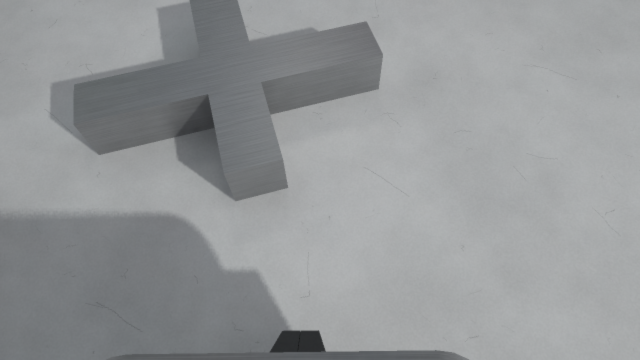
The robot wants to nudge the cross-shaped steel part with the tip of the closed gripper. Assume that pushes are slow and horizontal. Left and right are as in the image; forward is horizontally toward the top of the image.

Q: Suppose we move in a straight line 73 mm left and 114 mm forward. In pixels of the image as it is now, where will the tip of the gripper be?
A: [149, 79]

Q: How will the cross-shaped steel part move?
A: It slides, and turns clockwise by about 40° (seen from above).

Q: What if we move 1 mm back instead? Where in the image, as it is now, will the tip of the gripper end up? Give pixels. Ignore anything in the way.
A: [300, 339]

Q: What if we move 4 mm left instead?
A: [290, 336]

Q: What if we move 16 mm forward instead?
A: [302, 286]

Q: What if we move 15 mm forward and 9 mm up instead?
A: [300, 283]
